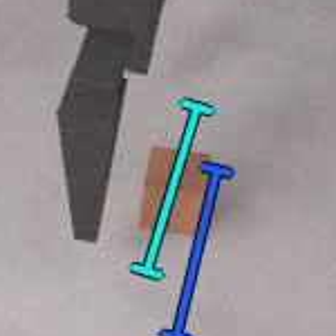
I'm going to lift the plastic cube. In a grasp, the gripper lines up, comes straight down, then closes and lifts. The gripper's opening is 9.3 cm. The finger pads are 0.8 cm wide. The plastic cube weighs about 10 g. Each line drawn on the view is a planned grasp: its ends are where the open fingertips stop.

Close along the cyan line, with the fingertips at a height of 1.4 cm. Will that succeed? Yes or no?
Yes
